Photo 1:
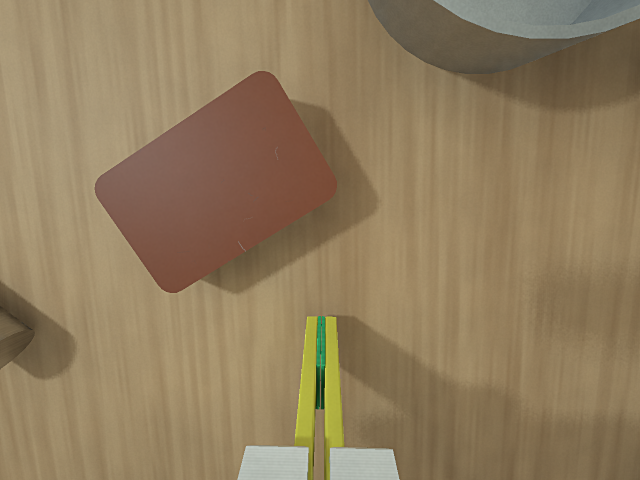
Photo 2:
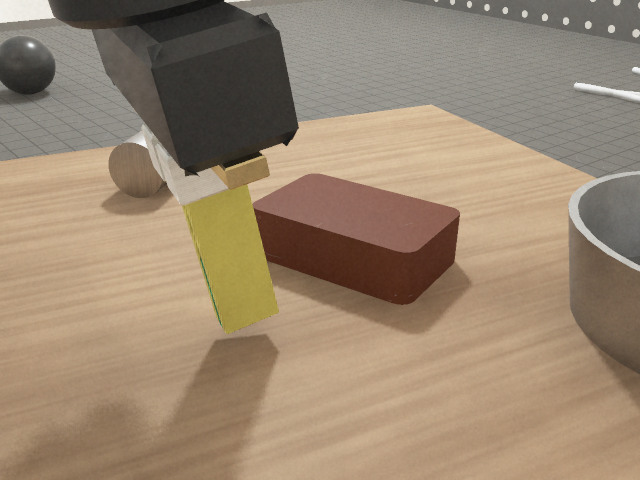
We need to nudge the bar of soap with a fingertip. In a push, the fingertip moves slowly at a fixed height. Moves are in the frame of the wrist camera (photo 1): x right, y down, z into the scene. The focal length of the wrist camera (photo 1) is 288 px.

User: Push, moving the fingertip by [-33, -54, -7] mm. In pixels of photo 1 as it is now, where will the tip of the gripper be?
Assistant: [242, 212]

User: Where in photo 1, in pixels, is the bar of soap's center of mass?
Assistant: [225, 189]

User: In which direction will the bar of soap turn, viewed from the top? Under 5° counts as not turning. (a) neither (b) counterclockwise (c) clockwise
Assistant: a
